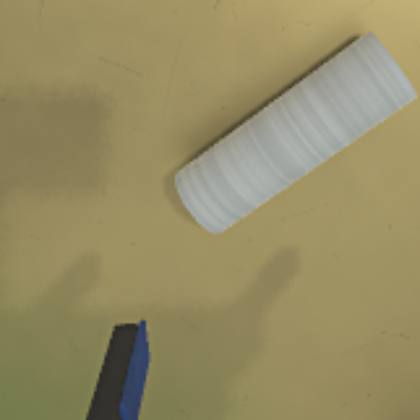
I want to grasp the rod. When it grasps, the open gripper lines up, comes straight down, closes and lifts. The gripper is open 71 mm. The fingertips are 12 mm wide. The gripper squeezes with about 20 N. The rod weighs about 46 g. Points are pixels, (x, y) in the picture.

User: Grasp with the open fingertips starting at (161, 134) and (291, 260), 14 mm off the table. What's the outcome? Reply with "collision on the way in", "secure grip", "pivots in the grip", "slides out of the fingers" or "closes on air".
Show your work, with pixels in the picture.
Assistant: Way in: clear.
The fingers overlap it by 14 mm from their tips.
Width at the pads: 27 mm
Once gripped, the pads press on it head-on.
Weight: about 46 g
Center of mass: (291, 136), 34 mm horizontally from the middle of where it's gripped
The pads can hold that.
Answer: secure grip
